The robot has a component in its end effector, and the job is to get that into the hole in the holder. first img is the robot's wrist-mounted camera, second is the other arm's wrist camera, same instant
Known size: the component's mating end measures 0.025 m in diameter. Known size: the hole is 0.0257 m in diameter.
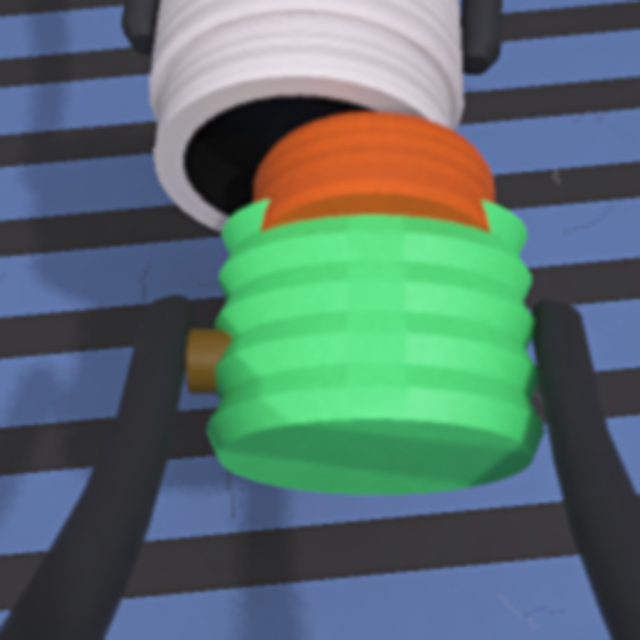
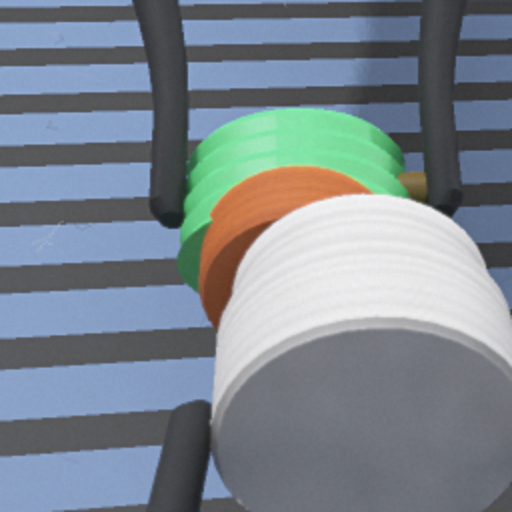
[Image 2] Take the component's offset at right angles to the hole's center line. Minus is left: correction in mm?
7 mm
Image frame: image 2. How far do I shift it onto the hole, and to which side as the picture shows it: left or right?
7 mm to the right
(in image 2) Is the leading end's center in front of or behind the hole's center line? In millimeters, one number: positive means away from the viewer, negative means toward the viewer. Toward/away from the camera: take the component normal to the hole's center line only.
0
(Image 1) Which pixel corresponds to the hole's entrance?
x=303, y=169
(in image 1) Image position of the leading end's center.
x=374, y=180
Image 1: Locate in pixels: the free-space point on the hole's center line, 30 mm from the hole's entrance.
x=291, y=435
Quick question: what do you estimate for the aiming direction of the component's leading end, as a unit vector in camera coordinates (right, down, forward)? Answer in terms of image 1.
[0.01, -0.78, 0.62]
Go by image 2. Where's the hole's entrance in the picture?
x=361, y=300
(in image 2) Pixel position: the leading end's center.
x=300, y=294
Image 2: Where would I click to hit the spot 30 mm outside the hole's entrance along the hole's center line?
x=350, y=165
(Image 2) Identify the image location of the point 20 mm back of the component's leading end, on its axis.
x=297, y=202
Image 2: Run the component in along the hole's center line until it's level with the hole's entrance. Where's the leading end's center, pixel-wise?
x=300, y=302
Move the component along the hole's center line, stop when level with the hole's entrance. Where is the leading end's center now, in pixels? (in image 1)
x=374, y=169
